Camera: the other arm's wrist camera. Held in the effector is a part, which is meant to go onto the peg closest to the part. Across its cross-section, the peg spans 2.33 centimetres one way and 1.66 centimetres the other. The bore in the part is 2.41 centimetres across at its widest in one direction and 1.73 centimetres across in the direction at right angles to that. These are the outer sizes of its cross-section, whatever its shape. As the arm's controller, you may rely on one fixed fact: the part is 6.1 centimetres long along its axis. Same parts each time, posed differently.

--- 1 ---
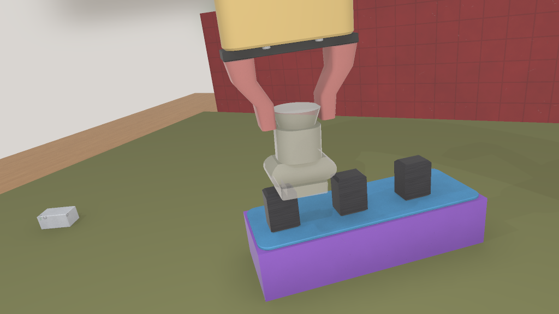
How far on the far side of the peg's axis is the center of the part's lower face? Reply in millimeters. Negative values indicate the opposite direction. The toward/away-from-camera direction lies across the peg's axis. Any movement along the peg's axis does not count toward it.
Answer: -7.0
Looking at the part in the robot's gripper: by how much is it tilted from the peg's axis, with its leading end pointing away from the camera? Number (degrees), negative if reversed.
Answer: -1
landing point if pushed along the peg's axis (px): (300, 190)
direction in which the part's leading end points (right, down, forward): [0.07, 0.93, 0.35]
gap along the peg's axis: 1.0 mm

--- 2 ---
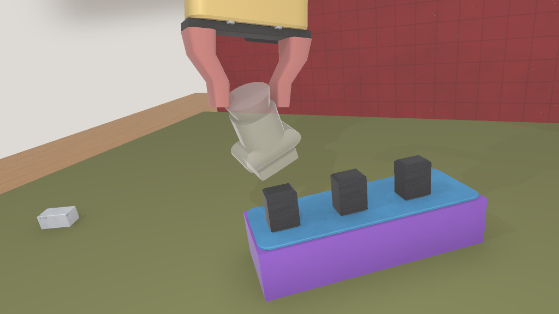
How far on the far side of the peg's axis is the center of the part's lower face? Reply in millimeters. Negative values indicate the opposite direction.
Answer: 14.7
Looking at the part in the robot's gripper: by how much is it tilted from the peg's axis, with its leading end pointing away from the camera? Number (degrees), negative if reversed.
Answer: 18
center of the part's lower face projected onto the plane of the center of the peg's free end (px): (274, 181)
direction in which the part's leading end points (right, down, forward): [0.28, 0.73, 0.62]
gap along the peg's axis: 17.0 mm

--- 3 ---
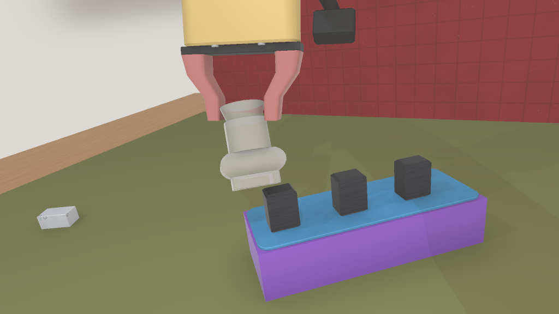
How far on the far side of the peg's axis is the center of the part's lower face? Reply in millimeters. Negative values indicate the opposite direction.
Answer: -5.3
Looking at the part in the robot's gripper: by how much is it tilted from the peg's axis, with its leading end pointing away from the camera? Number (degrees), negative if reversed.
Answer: -26
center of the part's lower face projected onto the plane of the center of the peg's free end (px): (257, 195)
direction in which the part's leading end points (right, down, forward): [0.17, 0.98, -0.09]
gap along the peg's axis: 6.8 mm

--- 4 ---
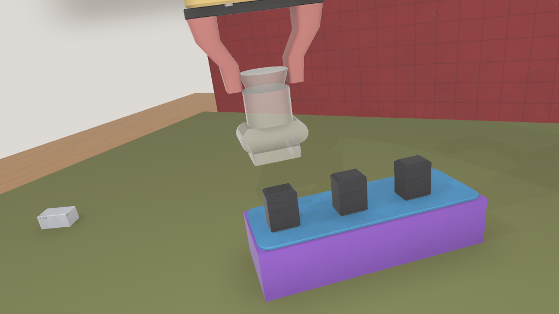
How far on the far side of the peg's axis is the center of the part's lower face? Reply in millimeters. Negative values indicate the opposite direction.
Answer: 0.0
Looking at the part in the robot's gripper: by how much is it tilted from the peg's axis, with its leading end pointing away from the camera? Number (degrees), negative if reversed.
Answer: 0
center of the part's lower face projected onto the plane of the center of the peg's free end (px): (278, 188)
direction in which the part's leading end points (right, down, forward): [0.12, 0.93, 0.36]
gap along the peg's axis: 27.1 mm

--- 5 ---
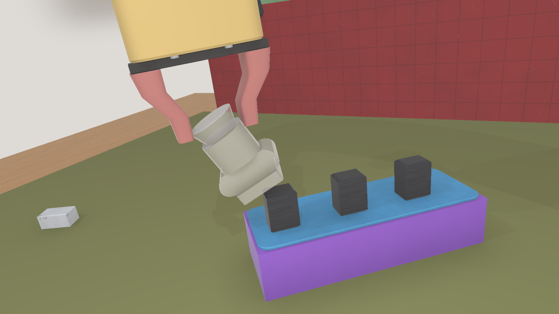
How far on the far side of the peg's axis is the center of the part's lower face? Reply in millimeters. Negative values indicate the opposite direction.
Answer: -6.2
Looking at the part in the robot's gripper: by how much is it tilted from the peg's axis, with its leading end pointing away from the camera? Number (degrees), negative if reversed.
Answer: 3
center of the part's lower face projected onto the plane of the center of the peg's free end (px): (264, 194)
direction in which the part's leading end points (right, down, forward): [0.56, 0.74, 0.38]
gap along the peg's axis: 8.5 mm

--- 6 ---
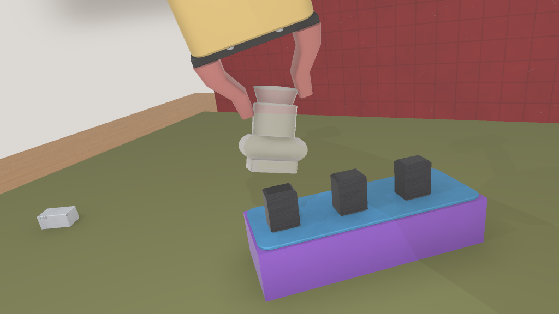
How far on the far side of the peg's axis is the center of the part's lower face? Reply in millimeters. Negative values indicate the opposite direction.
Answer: 5.0
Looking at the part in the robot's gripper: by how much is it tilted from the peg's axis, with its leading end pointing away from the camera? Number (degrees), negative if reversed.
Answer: -16
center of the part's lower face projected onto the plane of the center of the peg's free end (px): (272, 186)
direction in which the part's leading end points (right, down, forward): [-0.07, 0.99, 0.08]
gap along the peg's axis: 13.7 mm

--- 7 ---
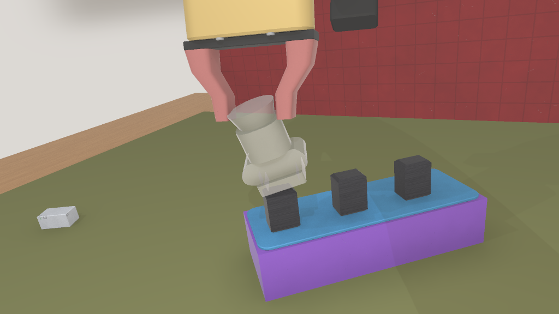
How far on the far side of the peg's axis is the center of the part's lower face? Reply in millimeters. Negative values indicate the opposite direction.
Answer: -5.5
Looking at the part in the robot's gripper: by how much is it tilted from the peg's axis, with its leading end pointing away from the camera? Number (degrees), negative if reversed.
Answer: 4
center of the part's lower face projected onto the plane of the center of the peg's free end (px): (285, 191)
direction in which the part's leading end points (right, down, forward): [0.37, 0.83, 0.41]
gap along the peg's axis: 8.7 mm

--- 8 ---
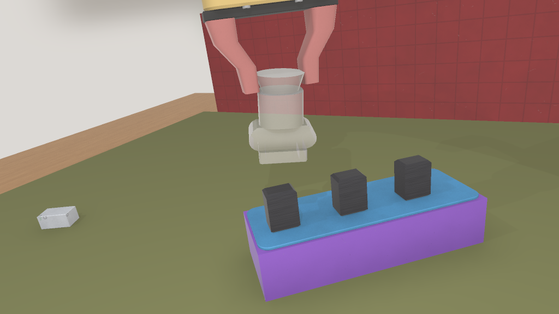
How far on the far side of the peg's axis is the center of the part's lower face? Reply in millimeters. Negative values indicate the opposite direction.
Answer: 4.7
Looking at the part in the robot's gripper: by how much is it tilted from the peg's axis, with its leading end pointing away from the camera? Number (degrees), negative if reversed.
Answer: 3
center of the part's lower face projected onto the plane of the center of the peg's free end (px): (285, 185)
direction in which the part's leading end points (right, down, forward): [0.03, 0.92, 0.40]
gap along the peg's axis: 24.5 mm
